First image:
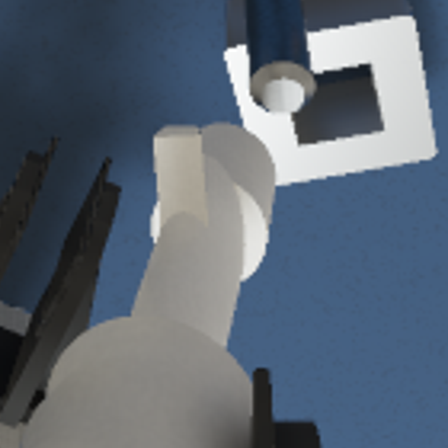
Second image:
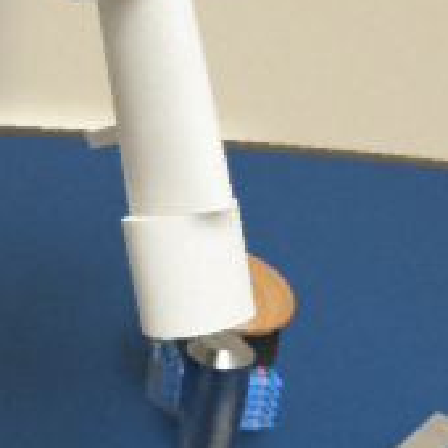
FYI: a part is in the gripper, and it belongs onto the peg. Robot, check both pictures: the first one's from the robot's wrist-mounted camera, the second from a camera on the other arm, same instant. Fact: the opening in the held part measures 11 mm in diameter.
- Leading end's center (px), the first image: [225, 172]
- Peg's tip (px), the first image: [282, 96]
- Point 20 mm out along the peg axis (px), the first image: [294, 207]
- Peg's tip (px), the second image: [222, 340]
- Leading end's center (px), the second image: [199, 323]
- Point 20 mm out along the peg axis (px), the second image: [242, 212]
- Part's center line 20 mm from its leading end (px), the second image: [172, 172]
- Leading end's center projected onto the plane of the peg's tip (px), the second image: [191, 372]
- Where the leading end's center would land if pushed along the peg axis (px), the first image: [225, 133]
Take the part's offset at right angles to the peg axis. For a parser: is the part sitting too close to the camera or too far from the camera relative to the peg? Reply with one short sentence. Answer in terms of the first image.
It is too far from the camera.
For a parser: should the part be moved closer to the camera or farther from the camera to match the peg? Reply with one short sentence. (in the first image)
It should be moved closer to the camera.
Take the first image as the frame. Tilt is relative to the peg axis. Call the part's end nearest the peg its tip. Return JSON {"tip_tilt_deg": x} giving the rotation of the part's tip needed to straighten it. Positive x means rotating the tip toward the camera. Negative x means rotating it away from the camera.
{"tip_tilt_deg": 19.6}
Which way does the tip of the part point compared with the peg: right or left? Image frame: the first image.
Right
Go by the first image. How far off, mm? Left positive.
9 mm
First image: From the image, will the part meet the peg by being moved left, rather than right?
No
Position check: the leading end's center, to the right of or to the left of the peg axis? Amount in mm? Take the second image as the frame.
Left, 4 mm
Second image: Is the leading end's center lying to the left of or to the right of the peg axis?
Left
